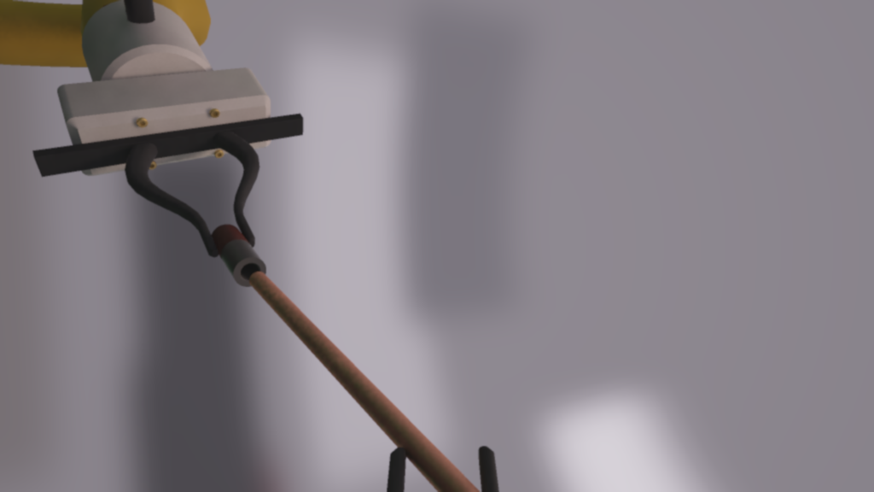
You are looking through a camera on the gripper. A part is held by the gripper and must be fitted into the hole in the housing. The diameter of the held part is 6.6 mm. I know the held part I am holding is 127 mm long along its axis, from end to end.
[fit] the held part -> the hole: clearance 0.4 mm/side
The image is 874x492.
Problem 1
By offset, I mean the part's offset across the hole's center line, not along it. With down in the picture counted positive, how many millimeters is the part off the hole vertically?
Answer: -3 mm

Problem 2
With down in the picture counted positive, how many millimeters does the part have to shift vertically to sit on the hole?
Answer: 3 mm

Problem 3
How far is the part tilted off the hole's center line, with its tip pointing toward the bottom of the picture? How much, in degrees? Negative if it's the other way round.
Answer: +2

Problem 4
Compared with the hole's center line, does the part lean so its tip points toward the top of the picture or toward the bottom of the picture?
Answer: down
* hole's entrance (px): (250, 272)
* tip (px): (257, 279)
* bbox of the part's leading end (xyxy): [249, 271, 266, 287]
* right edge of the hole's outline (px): (259, 269)
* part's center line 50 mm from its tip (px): (315, 340)
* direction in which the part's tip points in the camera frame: [-0.60, -0.34, 0.72]
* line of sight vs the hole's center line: 30°
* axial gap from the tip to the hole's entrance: 12 mm
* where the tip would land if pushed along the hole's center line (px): (248, 266)
